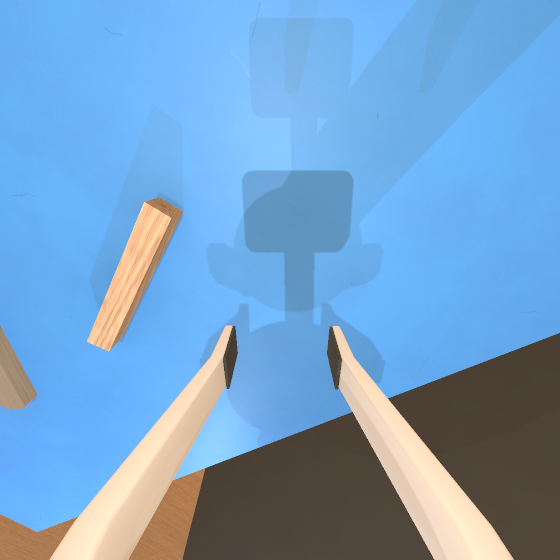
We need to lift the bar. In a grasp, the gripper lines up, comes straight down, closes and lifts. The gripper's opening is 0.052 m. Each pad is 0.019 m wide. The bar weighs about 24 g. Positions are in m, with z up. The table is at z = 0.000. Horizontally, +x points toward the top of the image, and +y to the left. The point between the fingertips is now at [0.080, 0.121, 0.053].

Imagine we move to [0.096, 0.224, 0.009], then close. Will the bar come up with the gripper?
Yes.
